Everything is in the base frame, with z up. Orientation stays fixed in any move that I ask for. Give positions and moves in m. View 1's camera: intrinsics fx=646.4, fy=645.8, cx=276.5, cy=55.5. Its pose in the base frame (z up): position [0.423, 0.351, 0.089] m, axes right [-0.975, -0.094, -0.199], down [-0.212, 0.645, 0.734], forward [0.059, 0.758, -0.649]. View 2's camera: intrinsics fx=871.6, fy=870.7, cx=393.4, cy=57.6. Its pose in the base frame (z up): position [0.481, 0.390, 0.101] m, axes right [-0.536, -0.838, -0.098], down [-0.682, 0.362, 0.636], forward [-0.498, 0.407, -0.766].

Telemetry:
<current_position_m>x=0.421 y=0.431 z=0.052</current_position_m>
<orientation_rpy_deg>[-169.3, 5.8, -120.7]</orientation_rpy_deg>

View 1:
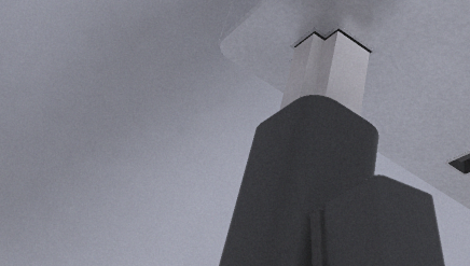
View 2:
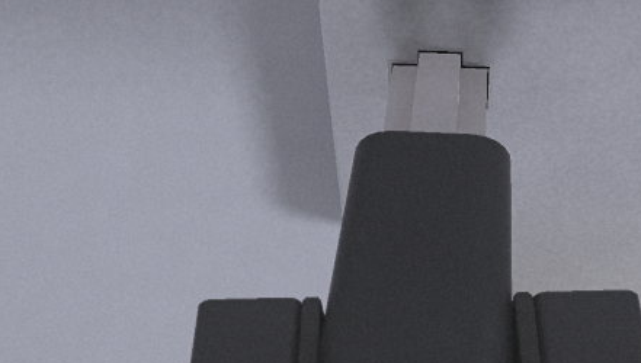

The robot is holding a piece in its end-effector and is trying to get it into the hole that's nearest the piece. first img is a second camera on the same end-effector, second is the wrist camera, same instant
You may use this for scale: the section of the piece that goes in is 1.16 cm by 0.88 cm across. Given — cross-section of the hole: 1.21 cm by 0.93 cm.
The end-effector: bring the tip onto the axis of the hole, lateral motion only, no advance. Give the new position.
x=0.421 y=0.431 z=0.052
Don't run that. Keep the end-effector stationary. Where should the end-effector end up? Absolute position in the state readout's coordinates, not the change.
x=0.421 y=0.431 z=0.052
